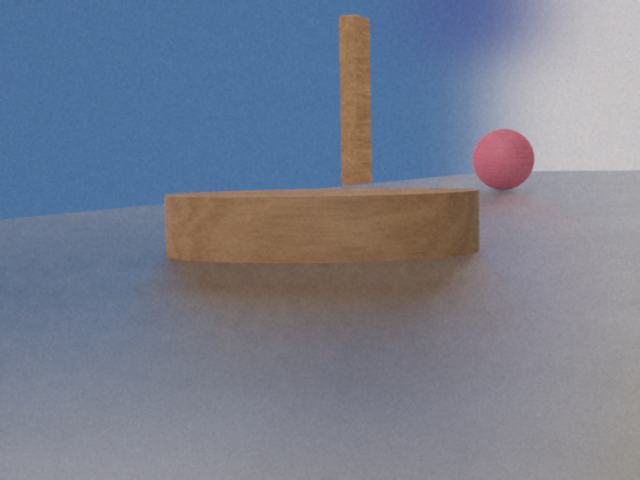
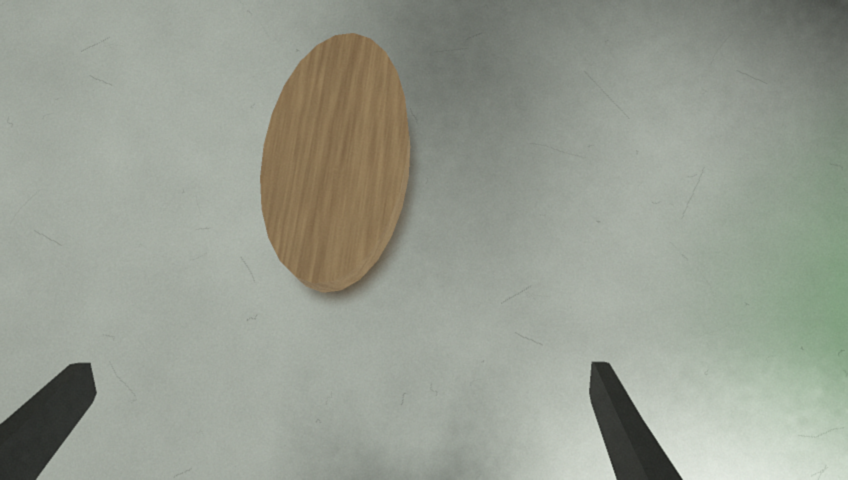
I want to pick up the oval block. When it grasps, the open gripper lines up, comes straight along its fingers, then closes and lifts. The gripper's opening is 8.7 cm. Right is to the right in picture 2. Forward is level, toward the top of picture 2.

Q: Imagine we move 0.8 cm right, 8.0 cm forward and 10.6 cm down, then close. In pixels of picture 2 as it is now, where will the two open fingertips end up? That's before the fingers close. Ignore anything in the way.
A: [288, 162] and [535, 160]

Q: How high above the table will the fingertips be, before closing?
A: 1.3 cm

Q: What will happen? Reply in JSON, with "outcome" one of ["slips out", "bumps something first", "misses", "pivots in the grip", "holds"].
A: {"outcome": "bumps something first"}

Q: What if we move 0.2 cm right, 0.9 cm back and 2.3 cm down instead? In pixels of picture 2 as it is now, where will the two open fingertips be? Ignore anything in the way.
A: [151, 428] and [577, 428]

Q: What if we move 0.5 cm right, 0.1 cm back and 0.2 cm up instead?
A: [116, 383] and [622, 382]

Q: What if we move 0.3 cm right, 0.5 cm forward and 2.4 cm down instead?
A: [164, 361] and [577, 360]

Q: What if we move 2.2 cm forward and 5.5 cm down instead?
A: [205, 303] and [540, 302]

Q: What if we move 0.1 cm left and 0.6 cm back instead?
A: [82, 412] and [584, 412]
